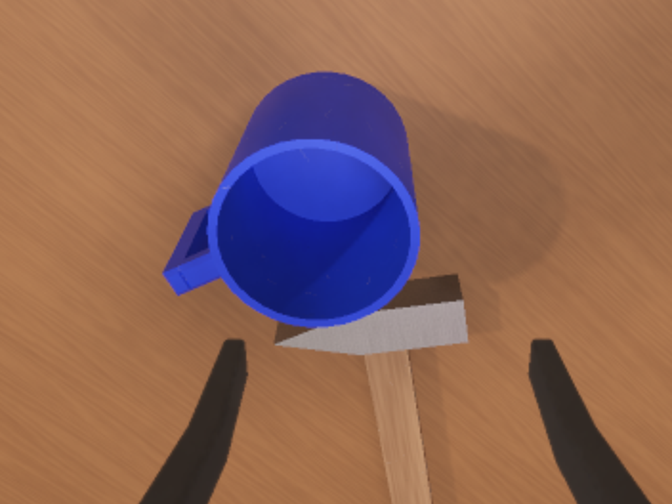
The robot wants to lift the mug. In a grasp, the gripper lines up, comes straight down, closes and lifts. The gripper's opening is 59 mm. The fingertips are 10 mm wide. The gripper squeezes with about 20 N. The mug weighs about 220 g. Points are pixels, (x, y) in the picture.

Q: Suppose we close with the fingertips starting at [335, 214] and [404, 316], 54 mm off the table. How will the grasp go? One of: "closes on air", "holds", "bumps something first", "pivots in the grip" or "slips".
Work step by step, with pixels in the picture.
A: Way in: clear.
The fingers overlap it by 35 mm from their tips.
Width at the pads: 3 mm
Once gripped, the pads press on it head-on.
Weight: about 220 g
Center of mass: [309, 188], 39 mm horizontally from the middle of where it's gripped
The pads can hold that.
Answer: holds
